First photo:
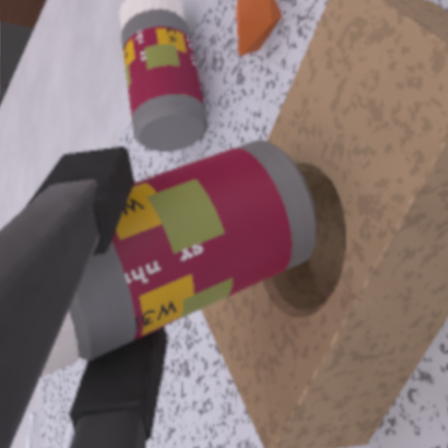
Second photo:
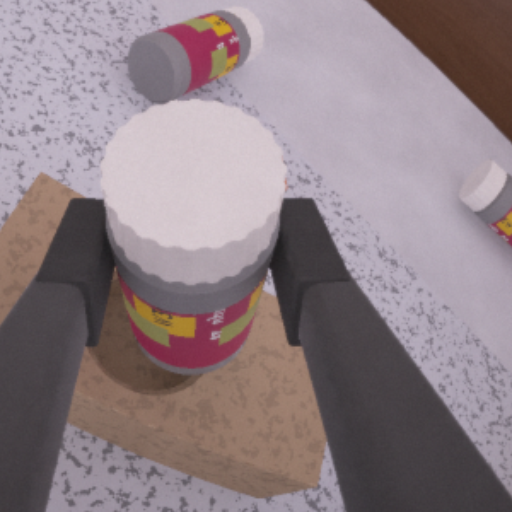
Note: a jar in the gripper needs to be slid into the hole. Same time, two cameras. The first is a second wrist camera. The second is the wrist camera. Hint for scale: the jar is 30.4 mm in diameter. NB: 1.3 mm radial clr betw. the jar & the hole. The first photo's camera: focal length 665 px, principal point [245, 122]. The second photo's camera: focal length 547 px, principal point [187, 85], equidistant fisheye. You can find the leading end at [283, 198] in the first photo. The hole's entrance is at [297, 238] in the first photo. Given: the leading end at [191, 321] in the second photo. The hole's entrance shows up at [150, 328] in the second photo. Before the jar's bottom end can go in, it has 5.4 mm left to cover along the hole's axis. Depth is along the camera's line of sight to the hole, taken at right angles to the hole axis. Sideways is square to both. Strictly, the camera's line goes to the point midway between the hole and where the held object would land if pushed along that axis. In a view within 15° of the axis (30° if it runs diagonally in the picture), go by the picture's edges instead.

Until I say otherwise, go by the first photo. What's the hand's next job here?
Tilt the jar's tail end 23.3° up in the image and 4.6° towards the camera, pivoting on its leading end. Move the jar 9.2 mm down in the image and 1.1 mm away from the camera. Then push it straight in.
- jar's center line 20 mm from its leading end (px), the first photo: [209, 228]
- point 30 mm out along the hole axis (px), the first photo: [184, 232]
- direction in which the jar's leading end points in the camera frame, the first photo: [0.85, -0.28, 0.45]
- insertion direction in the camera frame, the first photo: [0.85, 0.13, 0.51]
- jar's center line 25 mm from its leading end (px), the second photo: [191, 282]
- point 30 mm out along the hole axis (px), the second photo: [198, 281]
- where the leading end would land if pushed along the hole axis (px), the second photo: [182, 328]
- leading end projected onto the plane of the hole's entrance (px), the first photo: [301, 200]

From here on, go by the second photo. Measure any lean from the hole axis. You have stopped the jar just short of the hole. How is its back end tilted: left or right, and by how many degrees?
Left, 15.4°

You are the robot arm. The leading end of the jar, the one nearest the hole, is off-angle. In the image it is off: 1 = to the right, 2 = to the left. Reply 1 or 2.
1
